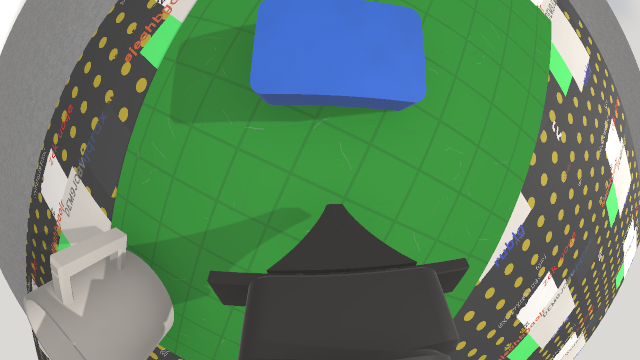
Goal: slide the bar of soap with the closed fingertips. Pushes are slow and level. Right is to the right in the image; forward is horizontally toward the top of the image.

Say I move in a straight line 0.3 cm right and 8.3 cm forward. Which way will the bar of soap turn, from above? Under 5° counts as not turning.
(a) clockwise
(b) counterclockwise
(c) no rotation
c
